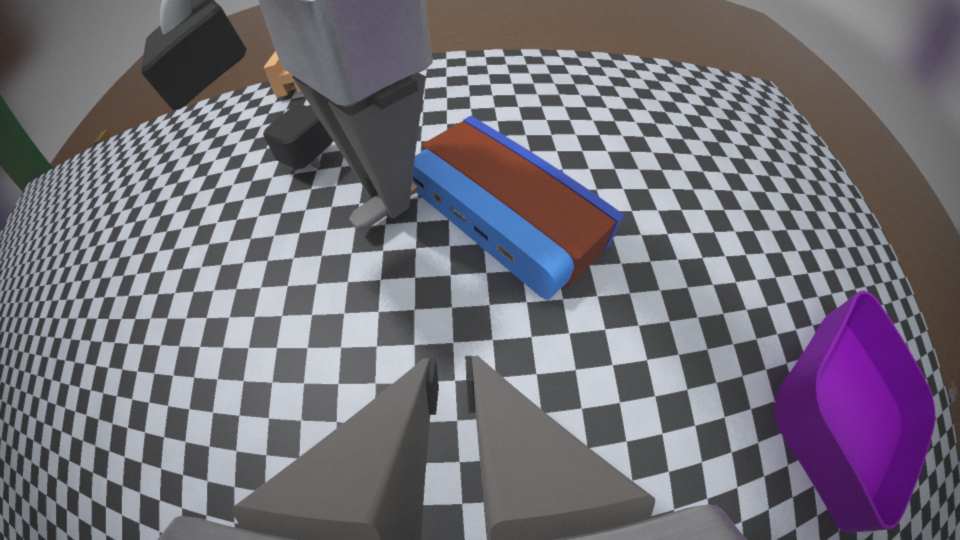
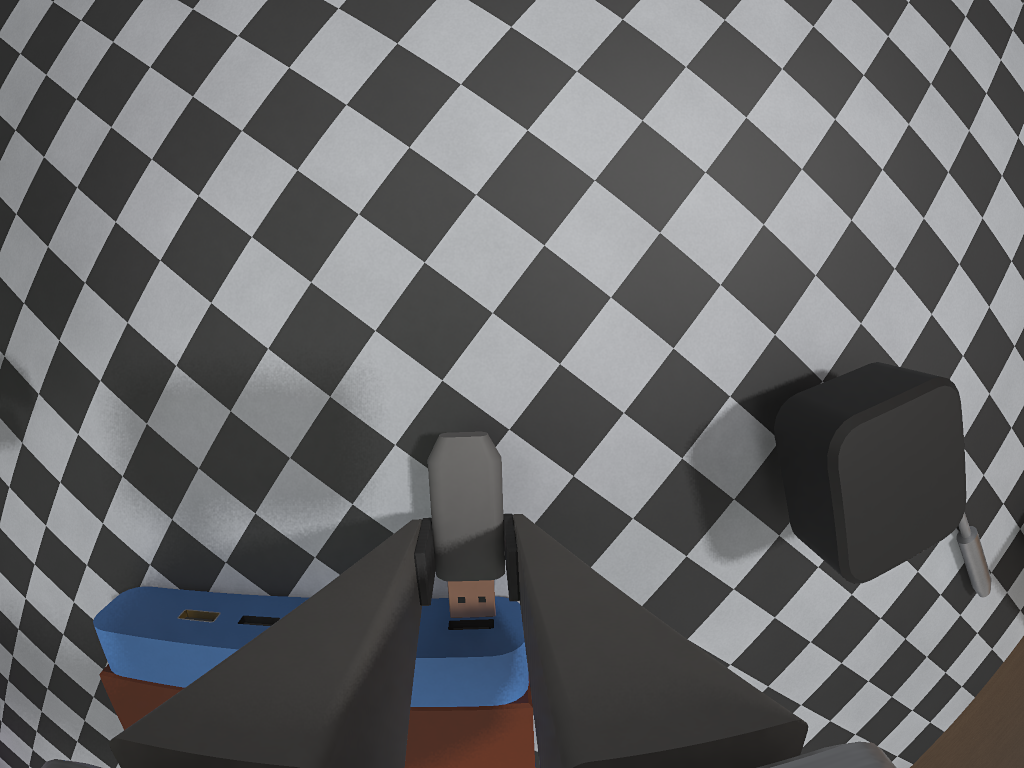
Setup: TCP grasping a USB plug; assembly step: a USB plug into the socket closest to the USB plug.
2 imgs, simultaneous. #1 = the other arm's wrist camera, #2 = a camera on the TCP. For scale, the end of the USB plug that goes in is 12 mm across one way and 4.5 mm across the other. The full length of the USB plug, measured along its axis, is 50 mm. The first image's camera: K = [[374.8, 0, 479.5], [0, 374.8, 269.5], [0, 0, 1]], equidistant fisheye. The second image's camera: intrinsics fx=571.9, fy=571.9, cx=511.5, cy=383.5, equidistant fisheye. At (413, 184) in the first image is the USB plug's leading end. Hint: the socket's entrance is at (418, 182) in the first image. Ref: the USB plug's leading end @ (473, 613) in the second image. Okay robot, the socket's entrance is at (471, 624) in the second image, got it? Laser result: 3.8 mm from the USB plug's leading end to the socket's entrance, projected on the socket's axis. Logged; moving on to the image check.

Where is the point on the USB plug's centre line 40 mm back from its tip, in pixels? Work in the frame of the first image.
(365, 216)
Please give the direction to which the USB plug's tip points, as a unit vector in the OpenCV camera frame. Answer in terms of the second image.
[0.02, 0.99, 0.16]
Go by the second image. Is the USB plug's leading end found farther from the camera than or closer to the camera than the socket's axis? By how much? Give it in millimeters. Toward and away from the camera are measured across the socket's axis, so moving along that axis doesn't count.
0 mm
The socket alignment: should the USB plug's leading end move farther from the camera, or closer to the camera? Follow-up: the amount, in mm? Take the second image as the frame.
0 mm
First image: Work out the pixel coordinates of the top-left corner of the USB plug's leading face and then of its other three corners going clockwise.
(407, 178), (418, 186), (419, 191), (409, 182)
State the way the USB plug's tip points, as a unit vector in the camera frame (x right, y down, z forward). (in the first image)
[0.74, -0.58, 0.34]
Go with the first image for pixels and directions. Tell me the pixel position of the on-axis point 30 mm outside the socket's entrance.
(383, 206)
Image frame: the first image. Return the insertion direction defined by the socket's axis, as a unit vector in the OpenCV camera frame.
[0.72, -0.60, 0.35]
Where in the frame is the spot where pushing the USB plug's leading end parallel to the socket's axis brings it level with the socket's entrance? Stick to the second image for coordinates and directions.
(474, 625)
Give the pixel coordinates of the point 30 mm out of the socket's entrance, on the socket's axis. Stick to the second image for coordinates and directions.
(462, 524)
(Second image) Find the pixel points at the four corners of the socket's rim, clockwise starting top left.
(449, 620), (494, 619), (494, 628), (447, 630)
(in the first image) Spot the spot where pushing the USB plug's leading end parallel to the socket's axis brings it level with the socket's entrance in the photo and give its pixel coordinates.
(417, 181)
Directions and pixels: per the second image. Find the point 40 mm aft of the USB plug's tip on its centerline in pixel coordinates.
(465, 472)
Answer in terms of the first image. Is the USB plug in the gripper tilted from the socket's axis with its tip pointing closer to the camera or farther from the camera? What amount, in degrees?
Closer, 1°
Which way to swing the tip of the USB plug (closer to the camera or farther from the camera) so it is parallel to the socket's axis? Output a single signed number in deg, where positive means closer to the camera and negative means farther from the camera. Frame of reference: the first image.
-1
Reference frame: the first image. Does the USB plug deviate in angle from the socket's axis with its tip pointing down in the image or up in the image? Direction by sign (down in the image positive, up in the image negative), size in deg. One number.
1
